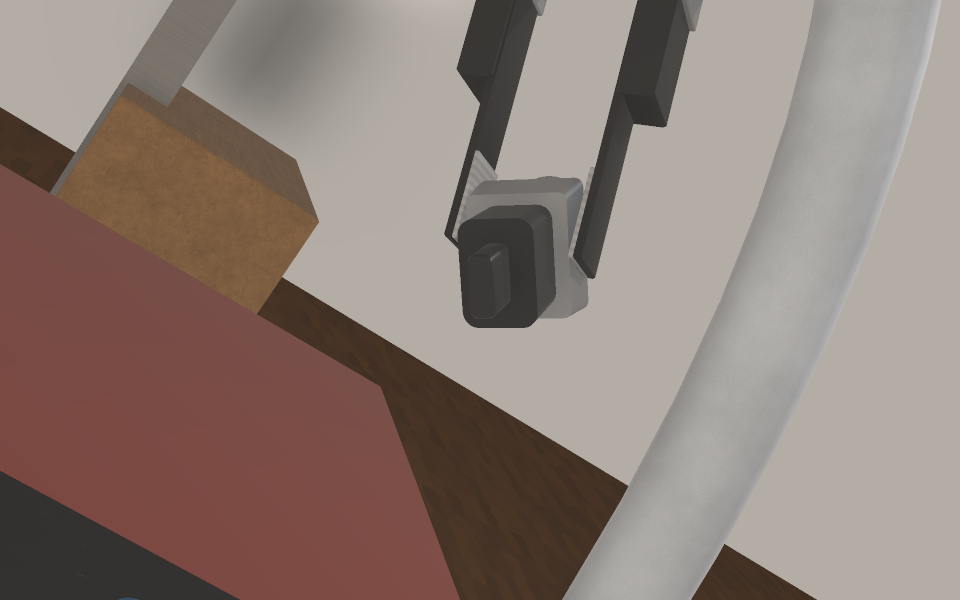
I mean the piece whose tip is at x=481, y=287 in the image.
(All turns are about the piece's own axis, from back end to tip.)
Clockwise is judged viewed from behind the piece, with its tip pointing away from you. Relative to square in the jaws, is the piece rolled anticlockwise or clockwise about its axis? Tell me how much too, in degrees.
Clockwise, 9 deg

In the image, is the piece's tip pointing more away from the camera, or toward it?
Toward
